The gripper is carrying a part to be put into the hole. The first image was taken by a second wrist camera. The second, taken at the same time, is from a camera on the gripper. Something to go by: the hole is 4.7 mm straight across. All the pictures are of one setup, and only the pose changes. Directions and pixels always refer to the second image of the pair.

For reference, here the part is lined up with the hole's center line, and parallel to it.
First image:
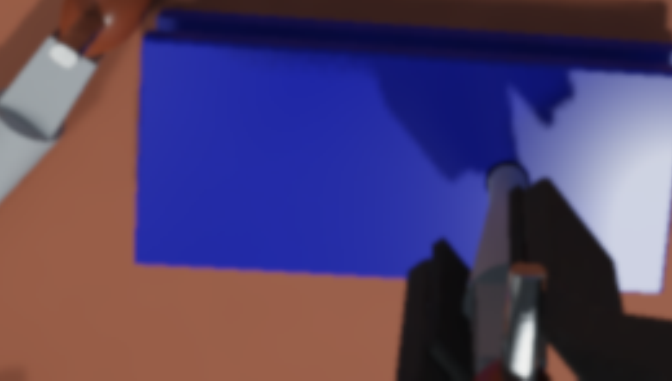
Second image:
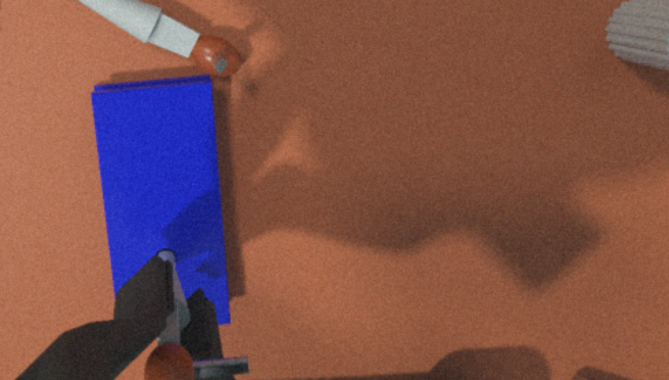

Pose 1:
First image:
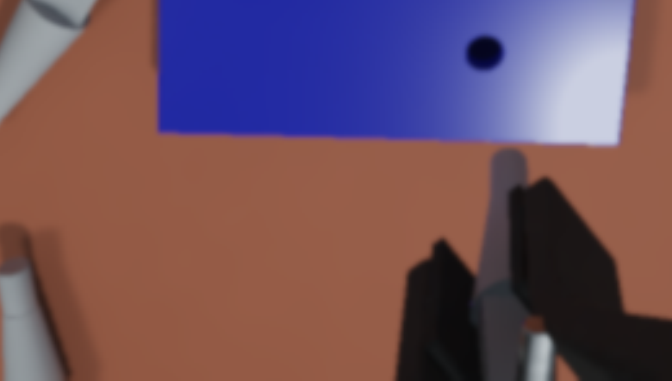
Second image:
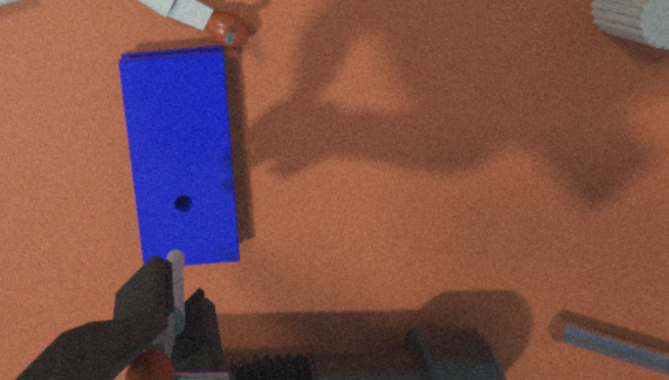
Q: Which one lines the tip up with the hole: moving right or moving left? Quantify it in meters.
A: 0.001 m right

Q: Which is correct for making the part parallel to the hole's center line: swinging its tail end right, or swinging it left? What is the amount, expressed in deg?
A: 5 degrees right
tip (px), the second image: [176, 257]

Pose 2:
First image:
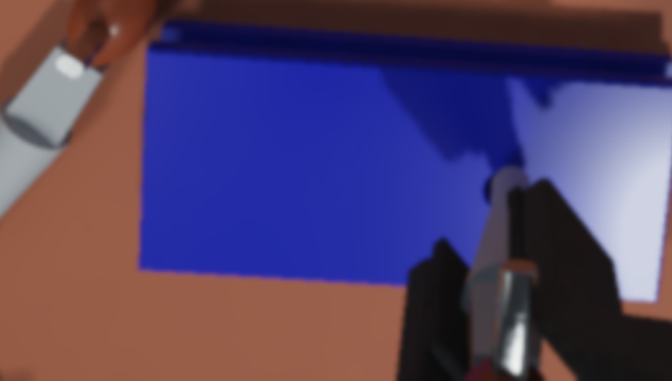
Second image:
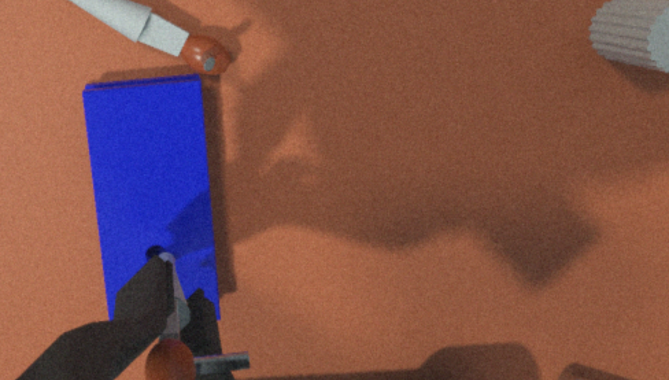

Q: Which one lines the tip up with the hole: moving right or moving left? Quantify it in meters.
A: 0.002 m left

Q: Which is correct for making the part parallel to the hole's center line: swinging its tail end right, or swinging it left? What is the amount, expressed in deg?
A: 0 degrees
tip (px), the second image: [165, 260]

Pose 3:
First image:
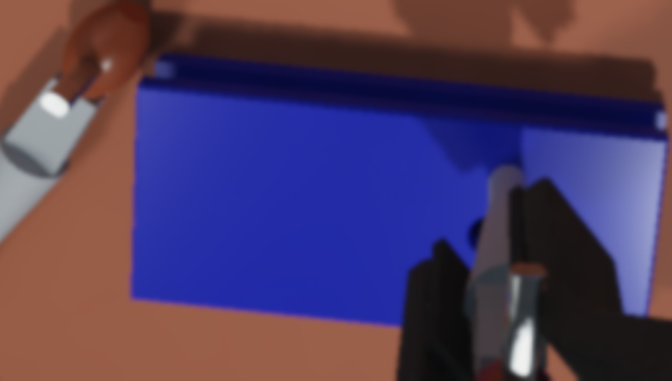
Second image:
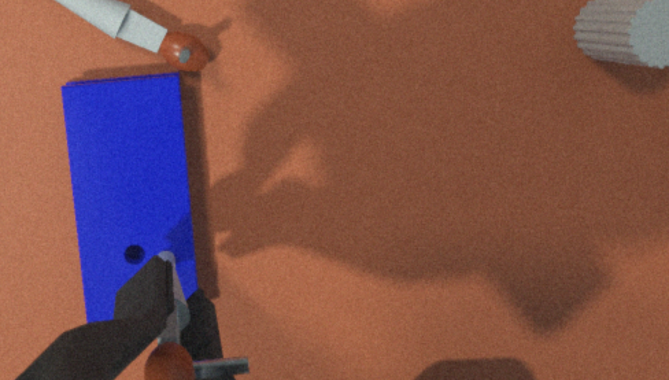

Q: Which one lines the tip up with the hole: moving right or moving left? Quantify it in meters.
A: 0.007 m left

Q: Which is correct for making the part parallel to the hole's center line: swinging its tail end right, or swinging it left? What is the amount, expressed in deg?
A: 2 degrees left
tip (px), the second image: [165, 258]
